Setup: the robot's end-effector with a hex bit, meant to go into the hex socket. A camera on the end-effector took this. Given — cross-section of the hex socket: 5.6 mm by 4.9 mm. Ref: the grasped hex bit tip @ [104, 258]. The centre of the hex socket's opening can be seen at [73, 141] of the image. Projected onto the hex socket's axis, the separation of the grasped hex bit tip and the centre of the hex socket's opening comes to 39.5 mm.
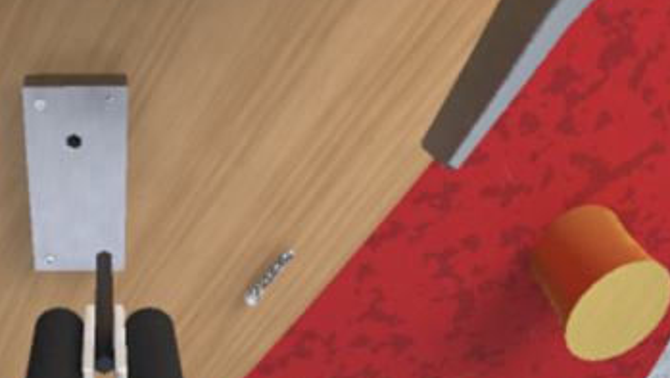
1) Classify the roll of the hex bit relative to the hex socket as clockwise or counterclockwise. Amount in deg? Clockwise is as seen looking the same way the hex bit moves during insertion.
Can't tell exactly from this view: somewhere between 15 degrees clockwise and 17 degrees counterclockwise. A closer look or another angle would help.
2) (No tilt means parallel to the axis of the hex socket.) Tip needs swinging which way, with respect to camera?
Toward the camera.
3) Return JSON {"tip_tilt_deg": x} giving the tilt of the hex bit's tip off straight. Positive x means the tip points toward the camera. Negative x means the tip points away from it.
{"tip_tilt_deg": -15}
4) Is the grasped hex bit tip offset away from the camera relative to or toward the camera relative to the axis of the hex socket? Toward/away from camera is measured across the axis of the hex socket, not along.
away
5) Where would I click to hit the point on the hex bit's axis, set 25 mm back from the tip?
[104, 294]
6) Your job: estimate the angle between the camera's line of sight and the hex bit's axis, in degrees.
23
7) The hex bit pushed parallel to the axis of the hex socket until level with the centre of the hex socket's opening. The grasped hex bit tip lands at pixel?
[105, 187]
